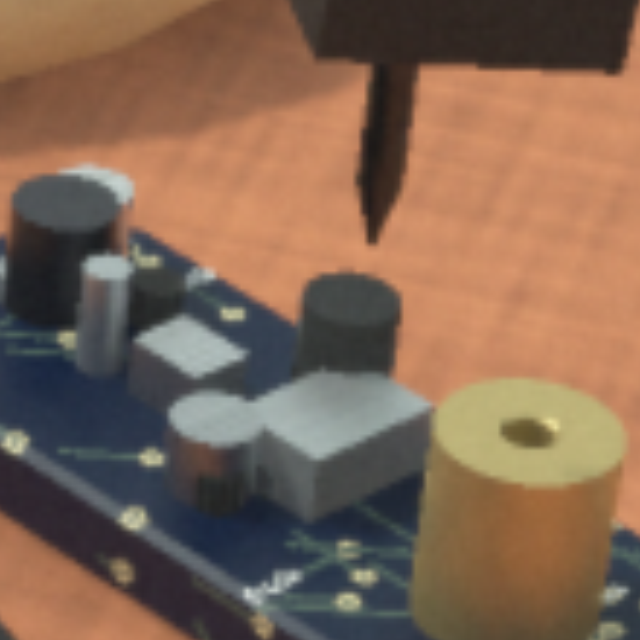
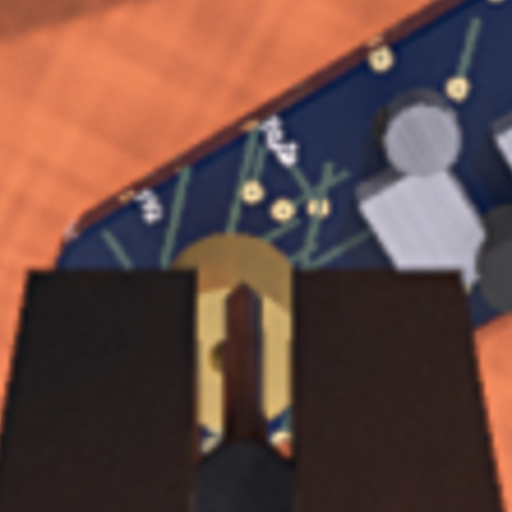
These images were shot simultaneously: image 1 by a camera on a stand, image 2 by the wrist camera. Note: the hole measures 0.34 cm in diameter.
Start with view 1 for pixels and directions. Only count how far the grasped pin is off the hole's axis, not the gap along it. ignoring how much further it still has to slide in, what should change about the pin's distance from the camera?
make it farther
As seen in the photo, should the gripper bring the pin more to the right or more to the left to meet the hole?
It should bring it more to the right.
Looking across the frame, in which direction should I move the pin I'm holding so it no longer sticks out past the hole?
To the right.
